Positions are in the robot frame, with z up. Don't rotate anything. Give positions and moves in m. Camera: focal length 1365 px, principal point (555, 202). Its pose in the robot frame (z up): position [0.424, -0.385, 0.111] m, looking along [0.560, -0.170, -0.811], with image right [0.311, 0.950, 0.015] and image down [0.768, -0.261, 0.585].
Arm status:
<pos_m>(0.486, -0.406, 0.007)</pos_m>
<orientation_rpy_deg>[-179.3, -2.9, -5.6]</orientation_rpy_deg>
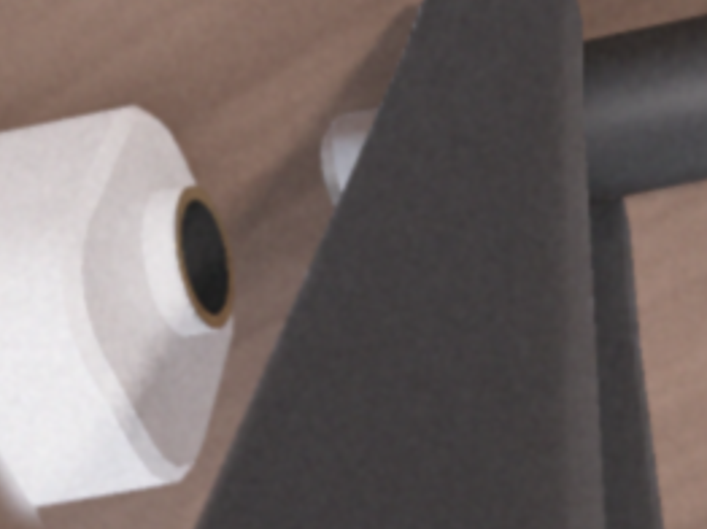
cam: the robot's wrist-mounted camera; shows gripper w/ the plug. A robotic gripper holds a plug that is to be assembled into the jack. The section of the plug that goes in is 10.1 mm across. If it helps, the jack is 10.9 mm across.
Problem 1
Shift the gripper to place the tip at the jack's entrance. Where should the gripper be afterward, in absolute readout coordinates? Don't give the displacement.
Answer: (0.489, -0.420, 0.009)
